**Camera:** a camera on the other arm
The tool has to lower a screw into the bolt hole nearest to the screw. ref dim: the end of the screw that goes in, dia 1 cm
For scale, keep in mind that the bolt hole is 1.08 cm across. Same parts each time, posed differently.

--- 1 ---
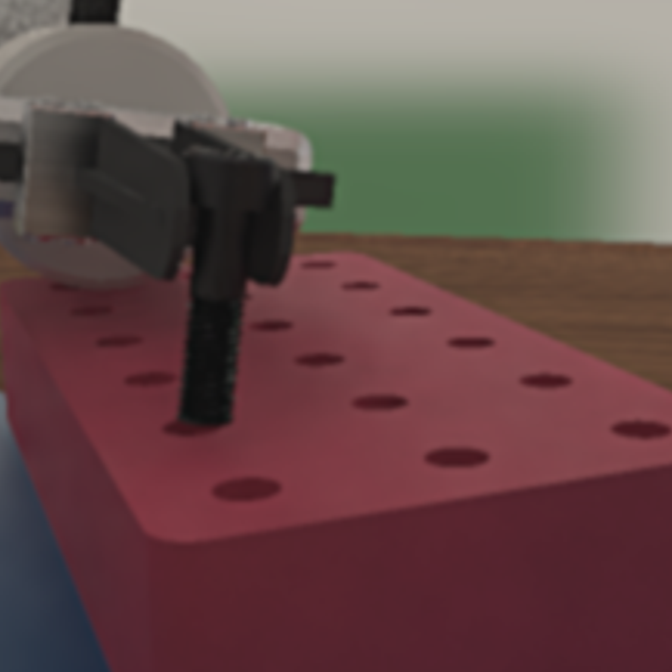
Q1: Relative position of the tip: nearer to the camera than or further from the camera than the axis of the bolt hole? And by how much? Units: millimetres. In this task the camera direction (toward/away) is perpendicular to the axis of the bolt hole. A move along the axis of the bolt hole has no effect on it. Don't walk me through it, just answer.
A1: 8.6 mm nearer

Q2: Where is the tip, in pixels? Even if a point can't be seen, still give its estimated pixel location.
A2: (204, 420)

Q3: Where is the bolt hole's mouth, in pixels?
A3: (192, 426)

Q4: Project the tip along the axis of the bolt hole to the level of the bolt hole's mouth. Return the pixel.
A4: (205, 440)

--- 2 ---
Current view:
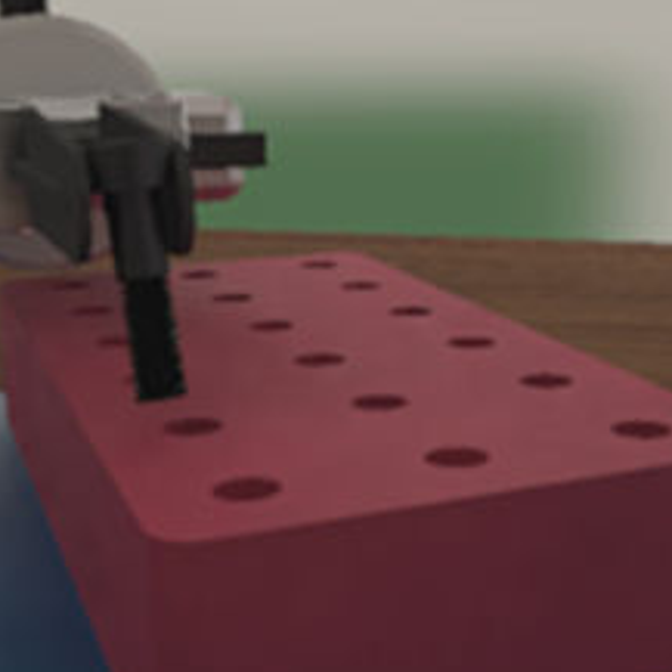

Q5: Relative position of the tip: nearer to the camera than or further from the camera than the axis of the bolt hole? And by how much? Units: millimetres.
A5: 2.1 mm further

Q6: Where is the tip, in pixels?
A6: (162, 397)

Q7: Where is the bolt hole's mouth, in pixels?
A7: (192, 426)

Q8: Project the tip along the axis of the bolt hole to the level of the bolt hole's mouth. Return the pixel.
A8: (163, 425)

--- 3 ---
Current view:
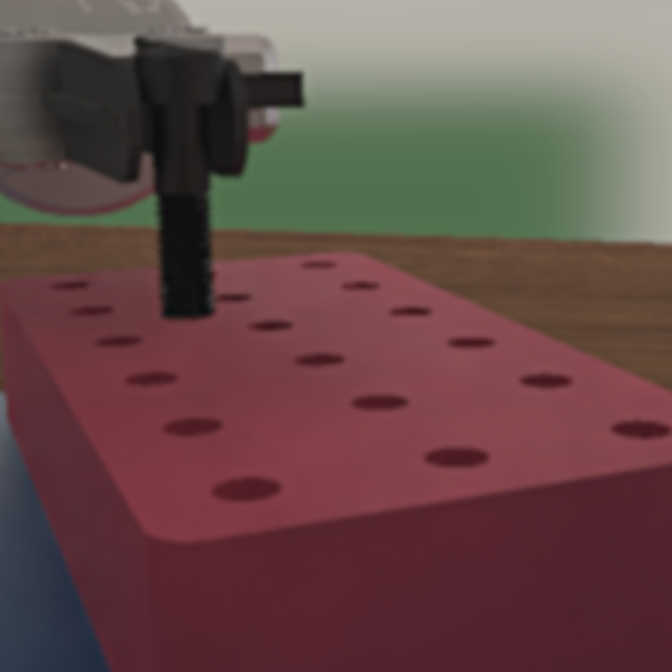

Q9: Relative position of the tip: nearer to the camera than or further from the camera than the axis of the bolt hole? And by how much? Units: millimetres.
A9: 0.0 mm

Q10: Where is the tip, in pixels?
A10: (188, 315)

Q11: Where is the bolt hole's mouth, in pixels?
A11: (192, 426)

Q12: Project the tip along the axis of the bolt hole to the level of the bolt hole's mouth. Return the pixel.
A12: (192, 426)

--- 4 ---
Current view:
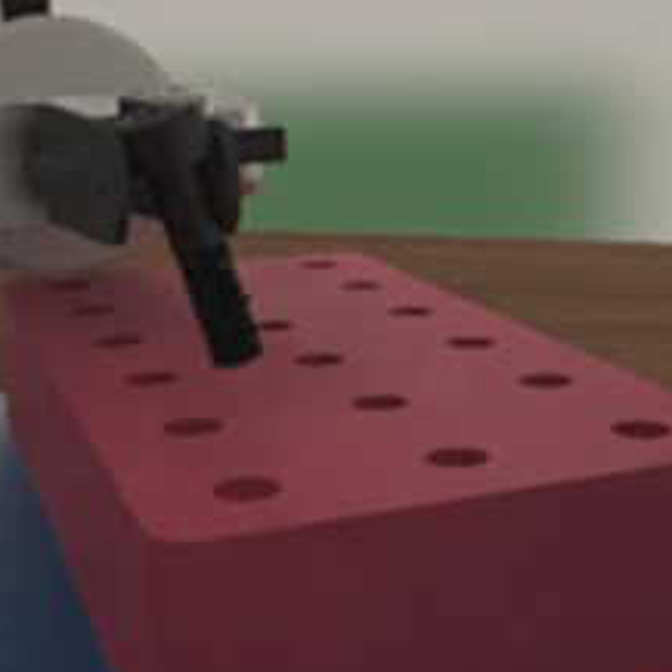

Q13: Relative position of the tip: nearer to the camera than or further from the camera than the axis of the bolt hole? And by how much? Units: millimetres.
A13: 0.8 mm further

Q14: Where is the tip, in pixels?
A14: (238, 359)

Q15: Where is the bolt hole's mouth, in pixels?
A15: (192, 426)

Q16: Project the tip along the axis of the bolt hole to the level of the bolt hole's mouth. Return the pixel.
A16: (240, 422)
